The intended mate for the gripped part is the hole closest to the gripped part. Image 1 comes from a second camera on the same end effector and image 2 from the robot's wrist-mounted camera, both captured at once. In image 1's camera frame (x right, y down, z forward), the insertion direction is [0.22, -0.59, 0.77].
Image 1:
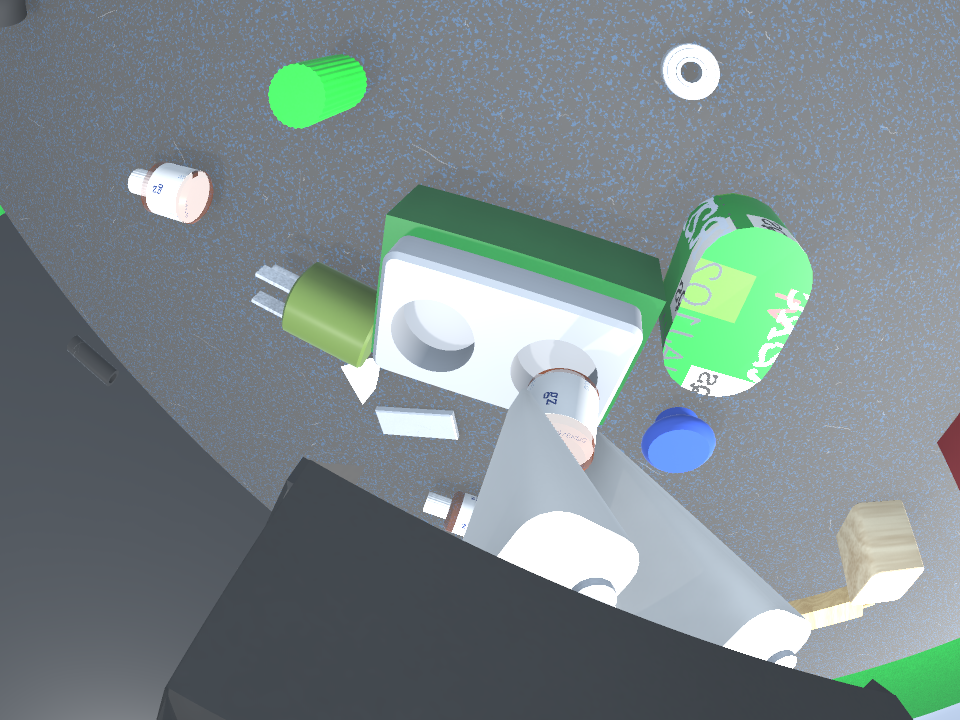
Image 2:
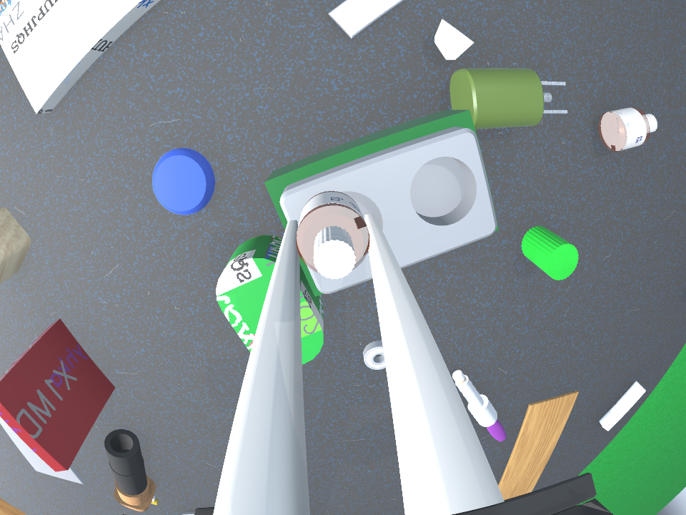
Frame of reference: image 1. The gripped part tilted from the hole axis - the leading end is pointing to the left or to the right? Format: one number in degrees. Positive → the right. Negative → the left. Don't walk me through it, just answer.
1
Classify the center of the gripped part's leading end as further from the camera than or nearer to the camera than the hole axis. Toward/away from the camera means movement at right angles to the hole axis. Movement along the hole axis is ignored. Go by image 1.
further
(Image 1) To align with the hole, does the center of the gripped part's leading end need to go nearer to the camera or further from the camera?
nearer
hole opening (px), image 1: (553,376)
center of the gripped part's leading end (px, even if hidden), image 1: (563,392)
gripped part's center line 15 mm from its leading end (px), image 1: (557,428)
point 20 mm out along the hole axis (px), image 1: (544,424)
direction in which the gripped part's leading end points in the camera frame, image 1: [0.23, -0.61, 0.76]
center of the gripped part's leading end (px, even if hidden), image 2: (331,219)
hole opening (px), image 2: (347,226)
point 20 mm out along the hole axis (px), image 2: (351,246)
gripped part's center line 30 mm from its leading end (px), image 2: (333,249)
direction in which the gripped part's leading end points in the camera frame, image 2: [-0.05, -0.36, 0.93]
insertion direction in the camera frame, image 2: [-0.05, -0.38, 0.92]
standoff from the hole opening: 0.3 mm
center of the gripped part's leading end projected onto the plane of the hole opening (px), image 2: (331,219)
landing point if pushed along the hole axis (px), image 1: (563,391)
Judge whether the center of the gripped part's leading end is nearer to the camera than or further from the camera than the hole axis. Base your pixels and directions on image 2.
nearer
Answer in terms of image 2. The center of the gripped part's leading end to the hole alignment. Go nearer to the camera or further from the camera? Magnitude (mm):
further, 3.4 mm
